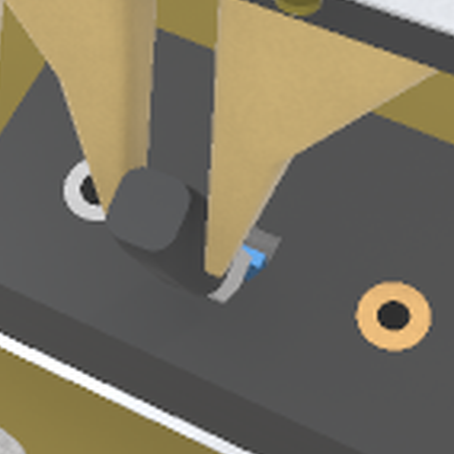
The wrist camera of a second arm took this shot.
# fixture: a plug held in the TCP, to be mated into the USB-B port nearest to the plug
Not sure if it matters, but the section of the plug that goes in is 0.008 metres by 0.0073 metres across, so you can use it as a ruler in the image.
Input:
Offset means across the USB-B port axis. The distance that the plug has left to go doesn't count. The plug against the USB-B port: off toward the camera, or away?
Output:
toward the camera
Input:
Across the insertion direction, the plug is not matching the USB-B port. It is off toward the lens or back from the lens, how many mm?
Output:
Toward the lens, 3.8 mm.
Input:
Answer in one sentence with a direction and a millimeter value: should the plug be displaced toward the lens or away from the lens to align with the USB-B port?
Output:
It should be displaced 3.8 mm away from the lens.
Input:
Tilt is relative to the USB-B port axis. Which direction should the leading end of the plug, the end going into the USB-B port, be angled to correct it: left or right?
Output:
left
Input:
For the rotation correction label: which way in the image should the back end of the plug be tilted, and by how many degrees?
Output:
Right, 11°
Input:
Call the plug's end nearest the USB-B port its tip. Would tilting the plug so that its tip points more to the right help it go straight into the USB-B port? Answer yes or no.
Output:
no
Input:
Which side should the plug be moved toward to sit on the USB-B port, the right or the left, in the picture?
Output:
right
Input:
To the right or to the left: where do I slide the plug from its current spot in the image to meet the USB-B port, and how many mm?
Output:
To the right, 4.1 mm
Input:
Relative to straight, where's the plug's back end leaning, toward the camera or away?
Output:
It's leaning toward the camera.
